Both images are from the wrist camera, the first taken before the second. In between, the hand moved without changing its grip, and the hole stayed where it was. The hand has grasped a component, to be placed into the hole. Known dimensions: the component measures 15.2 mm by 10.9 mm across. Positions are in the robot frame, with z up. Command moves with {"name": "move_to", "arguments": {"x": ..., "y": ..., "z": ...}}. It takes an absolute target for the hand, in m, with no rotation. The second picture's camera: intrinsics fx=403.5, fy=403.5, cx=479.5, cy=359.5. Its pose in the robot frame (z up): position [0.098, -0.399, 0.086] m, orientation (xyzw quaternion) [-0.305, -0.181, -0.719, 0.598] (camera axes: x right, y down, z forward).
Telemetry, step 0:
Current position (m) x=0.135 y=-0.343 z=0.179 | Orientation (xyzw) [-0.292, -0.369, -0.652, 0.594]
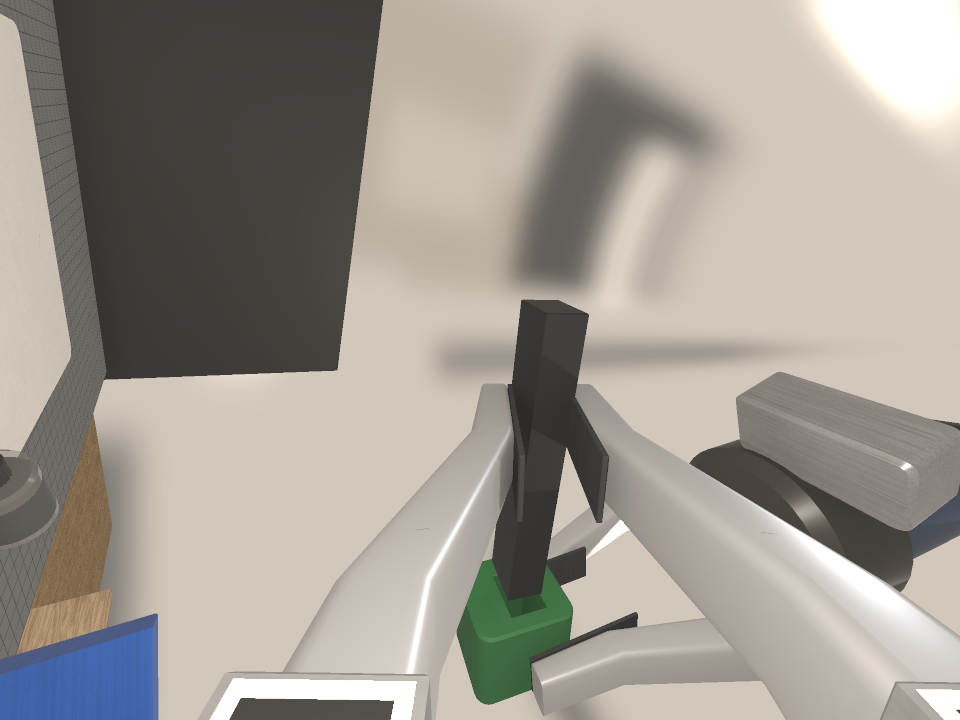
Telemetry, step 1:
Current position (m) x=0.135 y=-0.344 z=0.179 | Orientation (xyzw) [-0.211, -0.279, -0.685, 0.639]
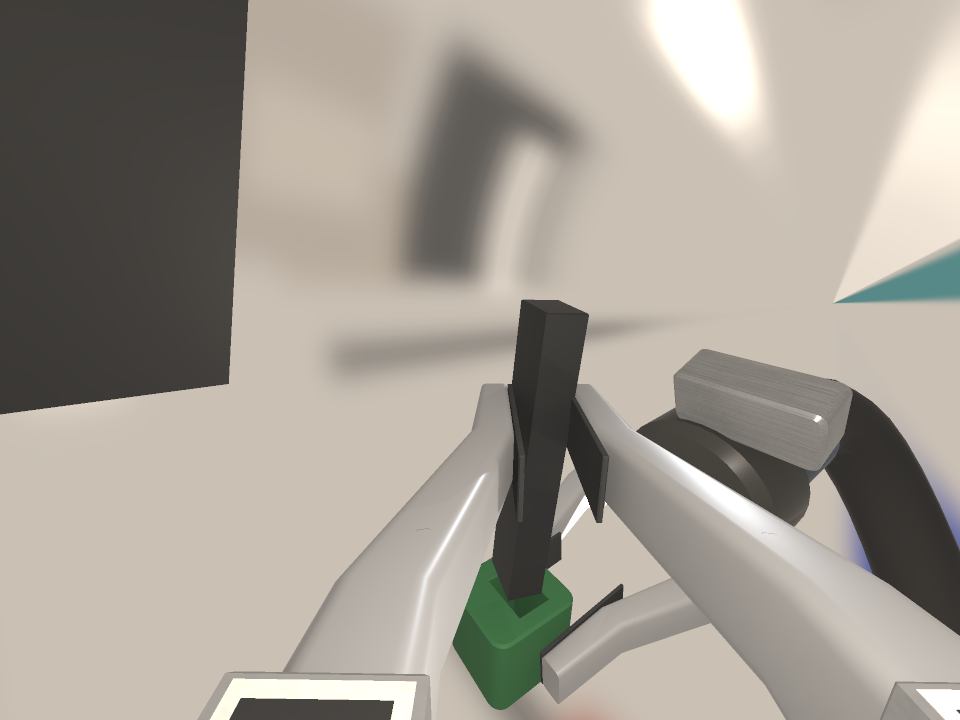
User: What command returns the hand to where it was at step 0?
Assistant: {"name": "move_to", "arguments": {"x": 0.135, "y": -0.343, "z": 0.179}}
